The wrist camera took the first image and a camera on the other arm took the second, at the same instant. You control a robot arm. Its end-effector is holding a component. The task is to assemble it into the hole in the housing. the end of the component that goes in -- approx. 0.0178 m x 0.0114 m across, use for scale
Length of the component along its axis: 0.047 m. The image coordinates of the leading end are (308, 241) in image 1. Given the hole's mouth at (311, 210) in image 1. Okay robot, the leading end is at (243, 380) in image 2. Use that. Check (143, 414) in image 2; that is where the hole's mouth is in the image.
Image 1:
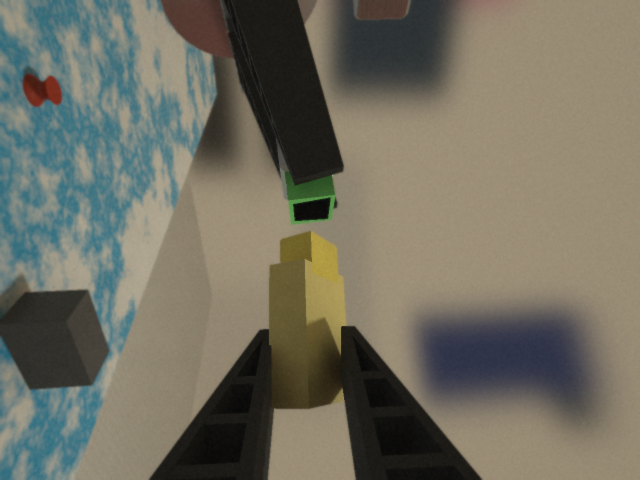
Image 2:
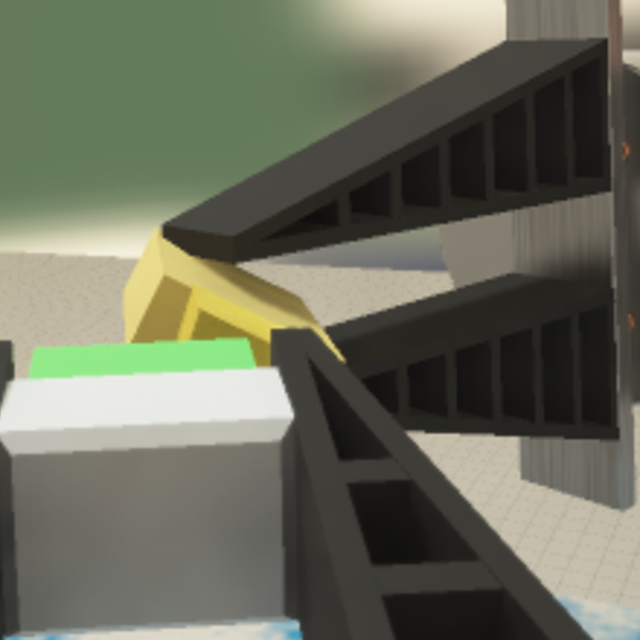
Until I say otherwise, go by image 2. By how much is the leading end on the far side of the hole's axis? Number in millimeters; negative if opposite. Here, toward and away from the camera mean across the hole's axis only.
5
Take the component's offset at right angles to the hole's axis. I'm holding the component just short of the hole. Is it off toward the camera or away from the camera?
It's off away from the camera.
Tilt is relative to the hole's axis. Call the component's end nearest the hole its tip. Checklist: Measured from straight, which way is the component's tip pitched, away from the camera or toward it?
The tip is pitched 6° toward the camera.
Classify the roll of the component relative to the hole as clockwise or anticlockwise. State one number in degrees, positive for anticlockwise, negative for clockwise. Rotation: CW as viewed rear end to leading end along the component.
28
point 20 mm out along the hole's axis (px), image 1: (319, 265)
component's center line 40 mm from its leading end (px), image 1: (312, 378)
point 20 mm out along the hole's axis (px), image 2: (140, 344)
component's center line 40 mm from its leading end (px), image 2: (215, 303)
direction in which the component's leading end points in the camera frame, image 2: [0.04, 0.02, -1.00]
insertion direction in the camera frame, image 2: [0.05, 0.12, -0.99]
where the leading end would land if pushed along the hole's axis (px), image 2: (259, 437)
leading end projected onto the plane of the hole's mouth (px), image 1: (302, 197)
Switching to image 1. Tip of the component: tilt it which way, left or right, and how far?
6° to the left
